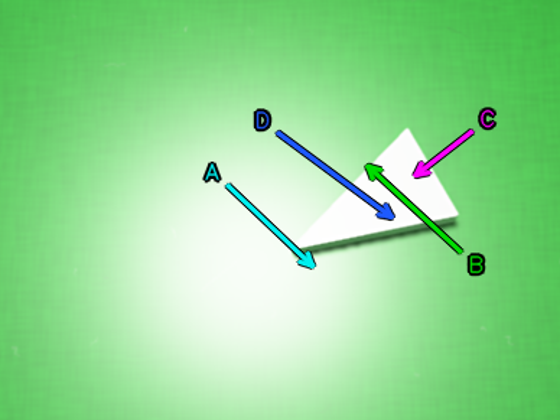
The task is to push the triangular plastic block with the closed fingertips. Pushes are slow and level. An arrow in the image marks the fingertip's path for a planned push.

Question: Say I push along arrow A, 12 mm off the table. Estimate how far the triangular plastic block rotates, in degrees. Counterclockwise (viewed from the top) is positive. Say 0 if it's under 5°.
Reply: 15
